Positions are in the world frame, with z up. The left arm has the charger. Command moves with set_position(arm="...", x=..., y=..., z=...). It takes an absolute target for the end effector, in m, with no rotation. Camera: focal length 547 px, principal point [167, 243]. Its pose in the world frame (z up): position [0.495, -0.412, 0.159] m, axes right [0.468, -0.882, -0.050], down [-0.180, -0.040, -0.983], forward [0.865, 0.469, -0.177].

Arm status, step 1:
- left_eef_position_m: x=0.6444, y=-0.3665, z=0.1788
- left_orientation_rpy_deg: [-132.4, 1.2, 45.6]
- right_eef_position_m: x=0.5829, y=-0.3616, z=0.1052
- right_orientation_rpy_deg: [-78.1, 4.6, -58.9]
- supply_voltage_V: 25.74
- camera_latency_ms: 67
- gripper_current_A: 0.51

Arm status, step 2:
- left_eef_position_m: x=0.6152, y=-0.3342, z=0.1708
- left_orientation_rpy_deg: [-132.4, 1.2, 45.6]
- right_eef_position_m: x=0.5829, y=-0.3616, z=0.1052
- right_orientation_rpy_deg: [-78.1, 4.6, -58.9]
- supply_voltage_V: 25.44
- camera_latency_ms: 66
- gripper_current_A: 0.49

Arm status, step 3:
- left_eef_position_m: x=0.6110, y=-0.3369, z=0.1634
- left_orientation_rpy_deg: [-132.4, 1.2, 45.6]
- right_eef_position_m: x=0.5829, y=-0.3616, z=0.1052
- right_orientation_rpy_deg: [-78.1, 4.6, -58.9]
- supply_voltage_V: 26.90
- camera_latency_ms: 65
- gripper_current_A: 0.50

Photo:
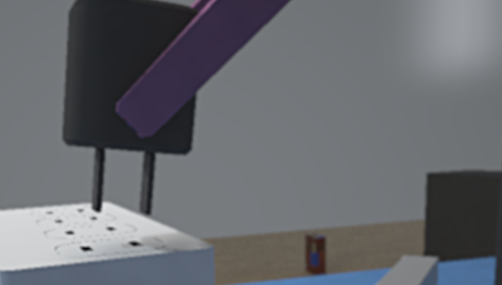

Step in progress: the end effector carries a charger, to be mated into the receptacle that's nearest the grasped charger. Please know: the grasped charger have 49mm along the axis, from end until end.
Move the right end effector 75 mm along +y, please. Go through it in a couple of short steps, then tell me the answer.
Now at x=0.5829, y=-0.3616, z=0.1052
Move by x=0.0000, y=0.0750, z=0.0000
x: 0.5829 + 0.0000 = 0.5829
y: -0.3616 + 0.0750 = -0.2866
z: 0.1052 + 0.0000 = 0.1052
Final answer: set_position(arm="right", x=0.5829, y=-0.2866, z=0.1052)
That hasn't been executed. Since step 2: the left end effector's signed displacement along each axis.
x=-0.0042, y=-0.0027, z=-0.0074
